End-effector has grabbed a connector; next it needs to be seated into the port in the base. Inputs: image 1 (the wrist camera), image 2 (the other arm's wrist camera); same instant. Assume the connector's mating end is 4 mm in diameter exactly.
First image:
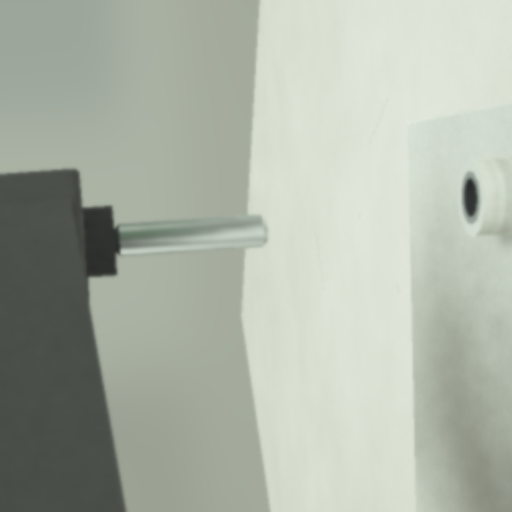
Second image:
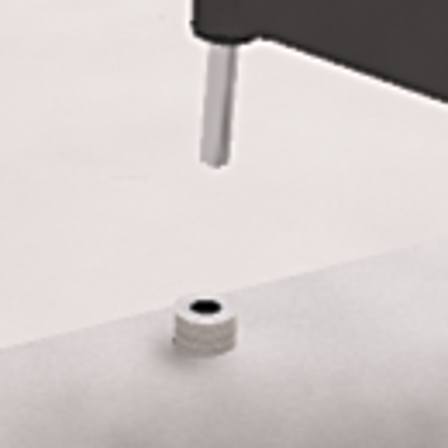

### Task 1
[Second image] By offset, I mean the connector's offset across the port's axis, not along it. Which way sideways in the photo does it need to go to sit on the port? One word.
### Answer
left
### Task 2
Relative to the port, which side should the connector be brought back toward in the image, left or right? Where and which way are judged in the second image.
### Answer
Left
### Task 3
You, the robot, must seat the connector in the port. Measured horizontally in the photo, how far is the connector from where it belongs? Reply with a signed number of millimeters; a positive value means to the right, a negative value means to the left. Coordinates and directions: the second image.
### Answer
+1 mm
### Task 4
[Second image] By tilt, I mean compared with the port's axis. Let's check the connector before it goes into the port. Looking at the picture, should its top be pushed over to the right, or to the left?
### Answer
Left
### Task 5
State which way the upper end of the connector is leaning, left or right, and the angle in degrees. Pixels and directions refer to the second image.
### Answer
Right, 3 degrees
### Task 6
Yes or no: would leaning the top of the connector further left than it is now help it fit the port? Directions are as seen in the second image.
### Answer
yes
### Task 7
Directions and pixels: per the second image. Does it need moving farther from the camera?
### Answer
Yes.
